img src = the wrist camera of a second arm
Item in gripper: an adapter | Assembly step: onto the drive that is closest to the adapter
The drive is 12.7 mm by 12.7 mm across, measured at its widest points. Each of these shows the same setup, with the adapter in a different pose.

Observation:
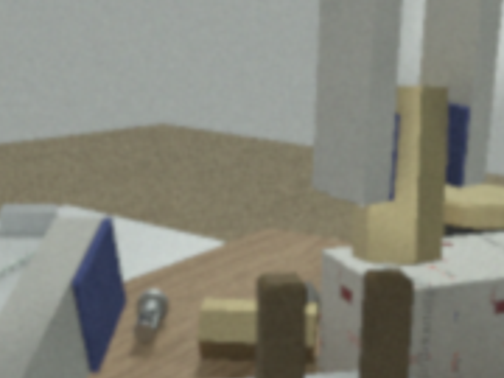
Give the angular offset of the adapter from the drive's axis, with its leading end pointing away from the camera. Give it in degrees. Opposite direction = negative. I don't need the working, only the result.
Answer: -7.6
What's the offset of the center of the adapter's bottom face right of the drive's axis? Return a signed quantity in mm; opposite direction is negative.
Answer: 1.8
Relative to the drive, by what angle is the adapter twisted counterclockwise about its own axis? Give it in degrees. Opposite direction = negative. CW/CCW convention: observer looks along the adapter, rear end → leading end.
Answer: 3.2
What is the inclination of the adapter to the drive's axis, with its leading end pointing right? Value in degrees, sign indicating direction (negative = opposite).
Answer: 1.7
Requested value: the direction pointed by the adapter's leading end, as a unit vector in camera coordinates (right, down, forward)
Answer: [-0.02, 0.99, 0.13]

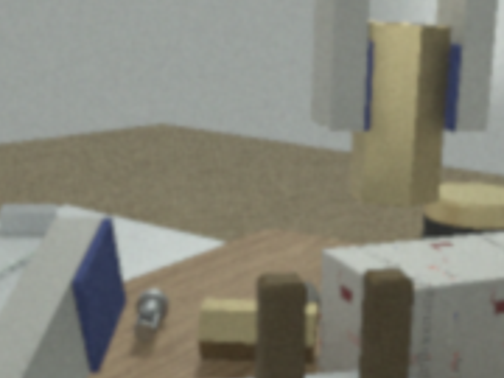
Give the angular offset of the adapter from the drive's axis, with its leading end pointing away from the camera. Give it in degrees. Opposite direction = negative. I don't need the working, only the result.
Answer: 0.0
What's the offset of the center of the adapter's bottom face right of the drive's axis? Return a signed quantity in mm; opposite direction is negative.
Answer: 0.0
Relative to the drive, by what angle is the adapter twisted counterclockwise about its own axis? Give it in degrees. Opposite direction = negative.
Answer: 0.0
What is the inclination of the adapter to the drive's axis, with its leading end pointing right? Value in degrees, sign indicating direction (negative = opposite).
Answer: 0.0
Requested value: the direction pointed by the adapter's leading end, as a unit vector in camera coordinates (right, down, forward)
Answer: [-0.05, 0.96, 0.27]

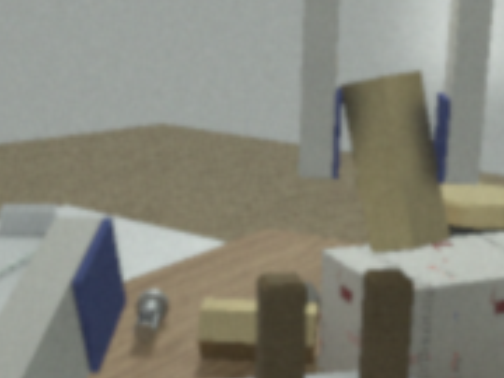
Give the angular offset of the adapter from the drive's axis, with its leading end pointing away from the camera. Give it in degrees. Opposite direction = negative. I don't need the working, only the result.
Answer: -6.4
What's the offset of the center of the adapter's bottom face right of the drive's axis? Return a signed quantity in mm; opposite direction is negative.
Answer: 5.4
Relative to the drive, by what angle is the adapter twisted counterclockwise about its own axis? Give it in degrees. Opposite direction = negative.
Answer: -13.3
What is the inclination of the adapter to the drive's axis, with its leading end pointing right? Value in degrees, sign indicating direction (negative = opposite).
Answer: 13.6
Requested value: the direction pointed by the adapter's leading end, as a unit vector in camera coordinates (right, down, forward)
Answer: [0.18, 0.97, 0.14]

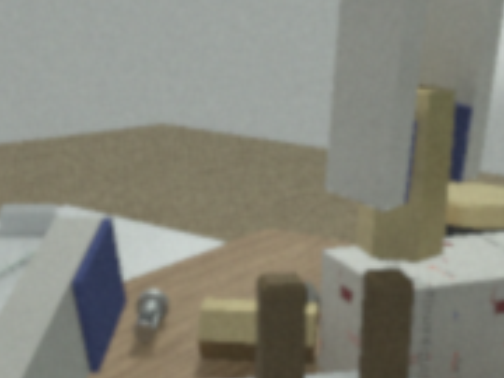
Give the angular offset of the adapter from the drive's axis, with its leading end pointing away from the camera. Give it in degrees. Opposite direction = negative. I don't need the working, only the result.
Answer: 0.0
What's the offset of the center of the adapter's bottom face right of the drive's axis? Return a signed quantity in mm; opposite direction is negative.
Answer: 2.7
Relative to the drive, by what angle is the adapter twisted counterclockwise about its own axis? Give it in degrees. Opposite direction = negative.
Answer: 3.3
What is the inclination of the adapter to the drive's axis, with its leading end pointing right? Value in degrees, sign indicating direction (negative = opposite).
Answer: 0.0
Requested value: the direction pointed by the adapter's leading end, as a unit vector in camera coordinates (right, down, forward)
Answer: [-0.05, 0.96, 0.27]
